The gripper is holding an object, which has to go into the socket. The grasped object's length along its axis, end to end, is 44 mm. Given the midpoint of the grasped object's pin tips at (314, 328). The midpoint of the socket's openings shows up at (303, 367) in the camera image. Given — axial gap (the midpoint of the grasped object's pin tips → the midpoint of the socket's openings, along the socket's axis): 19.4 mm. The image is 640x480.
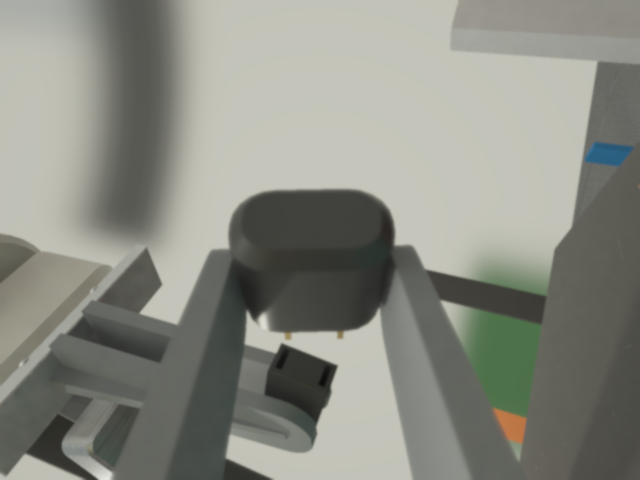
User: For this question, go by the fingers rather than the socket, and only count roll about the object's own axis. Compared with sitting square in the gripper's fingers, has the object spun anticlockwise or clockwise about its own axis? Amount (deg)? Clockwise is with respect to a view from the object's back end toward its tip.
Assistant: 0°
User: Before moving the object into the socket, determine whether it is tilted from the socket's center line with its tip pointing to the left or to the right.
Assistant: Right
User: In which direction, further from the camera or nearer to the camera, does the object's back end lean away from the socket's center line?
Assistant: Nearer
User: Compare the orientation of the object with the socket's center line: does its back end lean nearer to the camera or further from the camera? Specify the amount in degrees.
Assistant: Nearer, 11°
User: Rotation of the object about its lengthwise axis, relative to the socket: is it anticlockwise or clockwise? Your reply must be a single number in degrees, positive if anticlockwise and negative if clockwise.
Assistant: 22
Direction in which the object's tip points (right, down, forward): [0.00, 0.58, 0.81]
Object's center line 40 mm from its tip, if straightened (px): (344, 207)
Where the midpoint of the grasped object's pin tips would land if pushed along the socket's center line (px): (304, 367)
